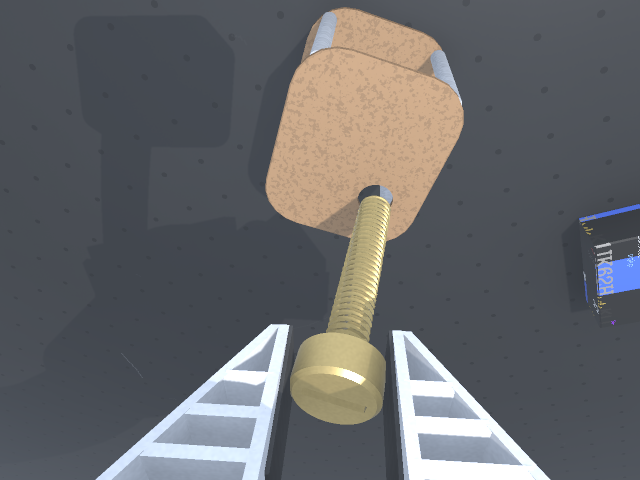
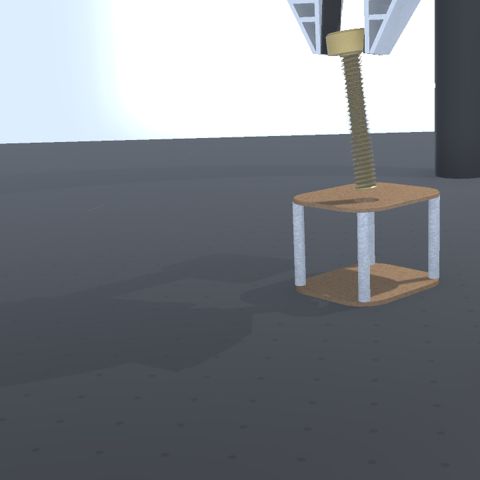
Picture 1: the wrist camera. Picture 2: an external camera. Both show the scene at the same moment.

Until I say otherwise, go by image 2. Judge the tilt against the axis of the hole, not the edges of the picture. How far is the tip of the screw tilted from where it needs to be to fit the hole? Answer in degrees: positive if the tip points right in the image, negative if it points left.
+6°
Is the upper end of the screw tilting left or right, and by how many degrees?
Left, 6 degrees
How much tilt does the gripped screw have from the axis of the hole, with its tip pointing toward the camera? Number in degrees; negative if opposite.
4
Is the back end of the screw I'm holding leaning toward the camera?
No.
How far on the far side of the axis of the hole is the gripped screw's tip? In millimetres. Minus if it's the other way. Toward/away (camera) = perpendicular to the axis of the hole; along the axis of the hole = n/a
0
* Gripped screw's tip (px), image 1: (375,208)
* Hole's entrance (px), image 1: (375,199)
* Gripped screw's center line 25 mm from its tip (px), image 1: (363,260)
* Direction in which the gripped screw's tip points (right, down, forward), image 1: [0.20, -0.61, 0.77]
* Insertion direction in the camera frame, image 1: [0.08, -0.64, 0.77]
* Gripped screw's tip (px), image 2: (366,188)
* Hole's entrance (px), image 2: (366,200)
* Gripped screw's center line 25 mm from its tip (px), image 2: (359,130)
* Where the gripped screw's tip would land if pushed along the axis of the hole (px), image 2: (366,199)
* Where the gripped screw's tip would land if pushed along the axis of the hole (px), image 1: (375,199)
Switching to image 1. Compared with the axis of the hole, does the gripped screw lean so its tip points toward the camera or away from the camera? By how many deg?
2 deg away
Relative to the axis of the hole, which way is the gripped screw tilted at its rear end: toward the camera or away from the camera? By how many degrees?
2 deg toward
